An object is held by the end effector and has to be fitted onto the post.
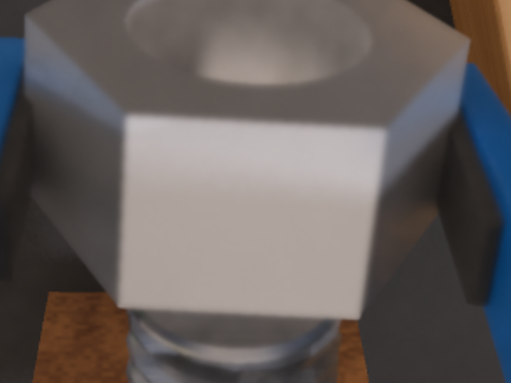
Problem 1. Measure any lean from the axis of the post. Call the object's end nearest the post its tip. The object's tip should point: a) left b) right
b
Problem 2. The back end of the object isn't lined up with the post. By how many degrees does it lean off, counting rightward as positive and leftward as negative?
+2.5°
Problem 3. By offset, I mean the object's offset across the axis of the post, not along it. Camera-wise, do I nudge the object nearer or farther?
nearer
